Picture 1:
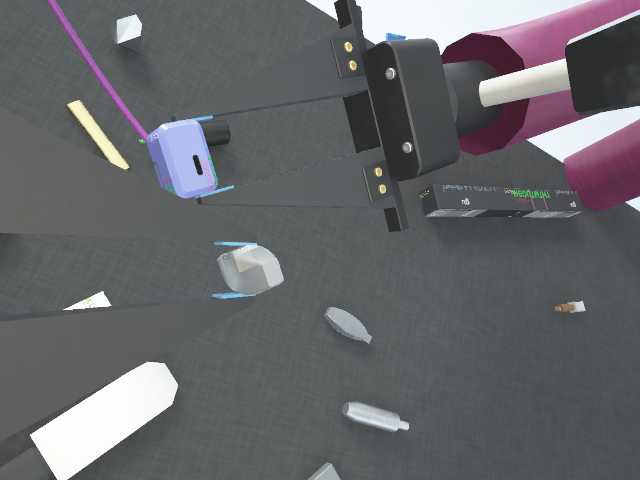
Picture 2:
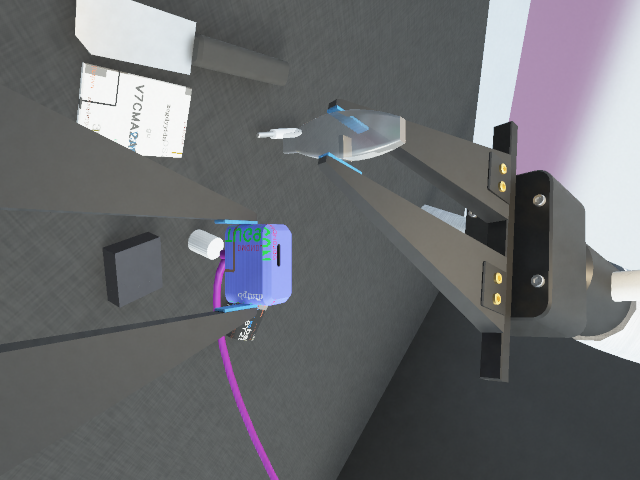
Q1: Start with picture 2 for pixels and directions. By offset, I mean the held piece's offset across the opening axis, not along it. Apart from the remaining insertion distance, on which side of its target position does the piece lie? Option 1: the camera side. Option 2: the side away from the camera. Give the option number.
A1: 2
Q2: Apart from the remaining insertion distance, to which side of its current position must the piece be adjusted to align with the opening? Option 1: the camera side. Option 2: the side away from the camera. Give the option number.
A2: 1
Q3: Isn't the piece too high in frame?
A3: Yes
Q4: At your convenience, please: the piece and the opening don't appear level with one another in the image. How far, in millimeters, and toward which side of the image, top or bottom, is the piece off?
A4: Toward the top, 33.9 mm
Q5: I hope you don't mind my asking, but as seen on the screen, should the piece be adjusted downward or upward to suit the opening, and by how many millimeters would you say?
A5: Downward, 33.9 mm
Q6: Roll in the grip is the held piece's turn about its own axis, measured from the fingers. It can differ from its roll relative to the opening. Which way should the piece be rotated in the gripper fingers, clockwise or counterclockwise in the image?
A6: Clockwise
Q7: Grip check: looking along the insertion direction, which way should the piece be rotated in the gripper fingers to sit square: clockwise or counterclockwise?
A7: Clockwise
